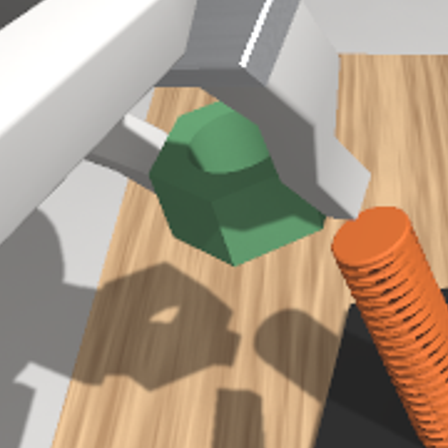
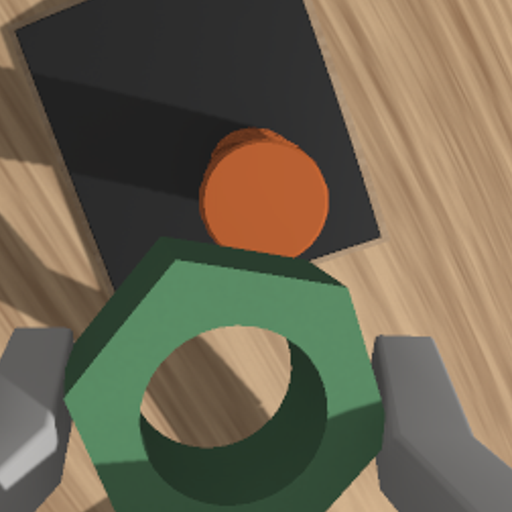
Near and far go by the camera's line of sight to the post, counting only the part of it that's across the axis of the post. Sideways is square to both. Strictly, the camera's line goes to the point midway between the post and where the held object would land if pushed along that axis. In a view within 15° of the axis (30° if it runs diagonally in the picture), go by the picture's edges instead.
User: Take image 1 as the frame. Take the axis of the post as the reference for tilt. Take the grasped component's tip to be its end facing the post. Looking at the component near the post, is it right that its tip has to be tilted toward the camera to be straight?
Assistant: Yes

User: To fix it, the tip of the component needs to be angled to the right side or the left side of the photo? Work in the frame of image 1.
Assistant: It needs to be angled to the right side.

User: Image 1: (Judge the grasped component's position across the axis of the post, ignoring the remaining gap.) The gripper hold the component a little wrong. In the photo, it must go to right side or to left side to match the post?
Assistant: Right side

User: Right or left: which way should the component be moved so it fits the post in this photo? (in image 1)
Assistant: right

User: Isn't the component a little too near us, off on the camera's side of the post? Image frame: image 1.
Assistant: Yes

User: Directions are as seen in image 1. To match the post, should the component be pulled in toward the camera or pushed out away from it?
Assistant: Pushed out

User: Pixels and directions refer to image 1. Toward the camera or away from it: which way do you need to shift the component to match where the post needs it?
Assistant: Away
